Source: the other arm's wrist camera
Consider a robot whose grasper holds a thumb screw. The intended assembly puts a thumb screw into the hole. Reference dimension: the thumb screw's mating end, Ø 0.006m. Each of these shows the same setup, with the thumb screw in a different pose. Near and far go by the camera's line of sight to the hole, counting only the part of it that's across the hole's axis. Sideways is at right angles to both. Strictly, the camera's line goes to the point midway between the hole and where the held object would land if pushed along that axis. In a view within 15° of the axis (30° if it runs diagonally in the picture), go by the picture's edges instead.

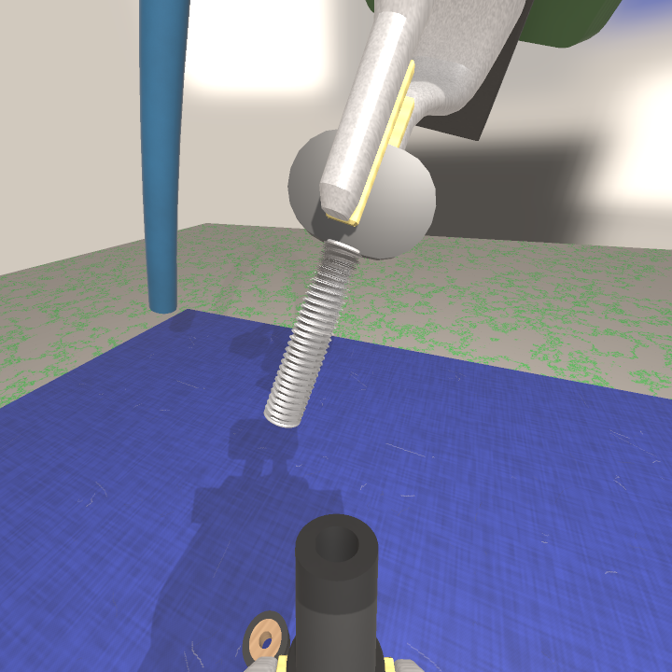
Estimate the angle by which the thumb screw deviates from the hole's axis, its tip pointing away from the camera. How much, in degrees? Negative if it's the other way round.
7
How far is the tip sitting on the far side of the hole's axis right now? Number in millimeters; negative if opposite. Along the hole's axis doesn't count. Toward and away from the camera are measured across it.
3.9
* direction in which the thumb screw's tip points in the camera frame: [-0.35, 0.92, 0.18]

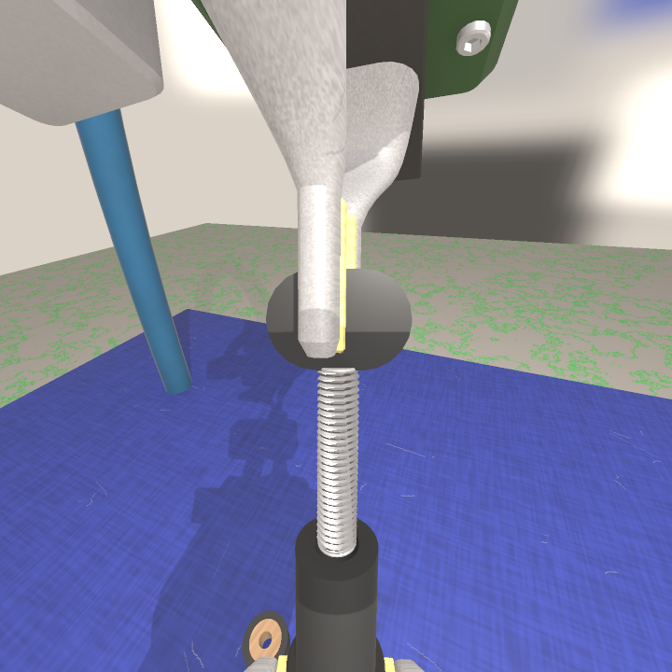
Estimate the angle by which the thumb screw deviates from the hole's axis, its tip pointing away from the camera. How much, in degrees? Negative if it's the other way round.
0
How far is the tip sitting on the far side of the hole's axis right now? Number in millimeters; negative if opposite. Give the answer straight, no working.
0.0
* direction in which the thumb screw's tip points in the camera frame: [-0.01, 0.99, 0.11]

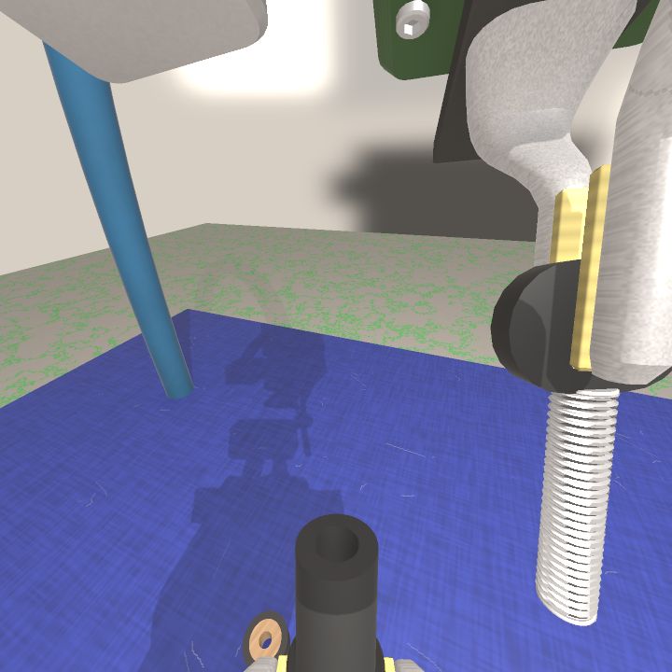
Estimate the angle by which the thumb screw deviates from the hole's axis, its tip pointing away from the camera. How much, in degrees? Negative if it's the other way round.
2
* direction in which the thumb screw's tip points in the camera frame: [0.03, 0.99, 0.14]

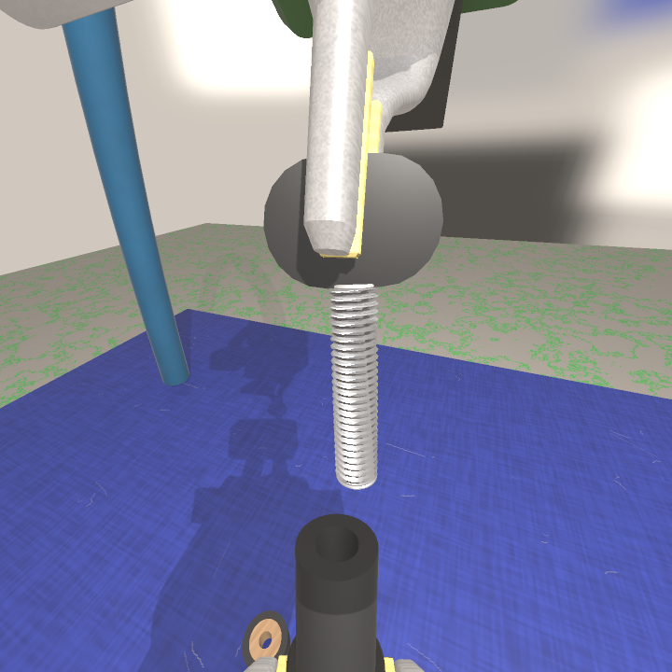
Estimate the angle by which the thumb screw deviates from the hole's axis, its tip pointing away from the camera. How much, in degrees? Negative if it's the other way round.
9
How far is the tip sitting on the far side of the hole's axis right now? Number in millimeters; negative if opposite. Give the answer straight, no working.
-0.9
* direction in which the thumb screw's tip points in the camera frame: [0.03, 0.96, 0.26]
